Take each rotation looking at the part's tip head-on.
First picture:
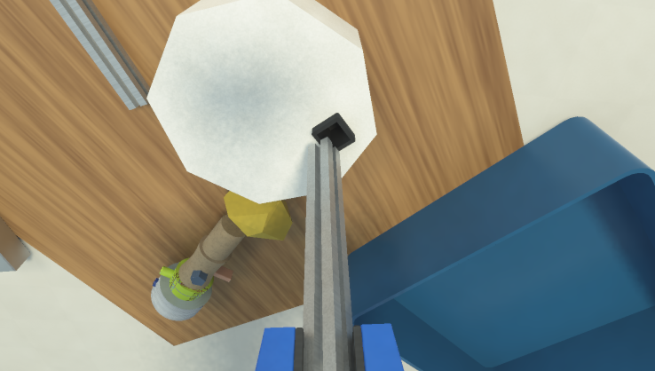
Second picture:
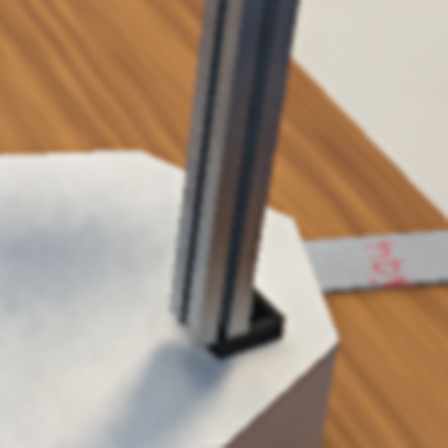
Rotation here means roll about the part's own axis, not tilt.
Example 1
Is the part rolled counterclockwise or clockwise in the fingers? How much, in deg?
Clockwise, 31°
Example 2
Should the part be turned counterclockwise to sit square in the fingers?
Yes
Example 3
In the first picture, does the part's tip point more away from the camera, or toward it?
Away
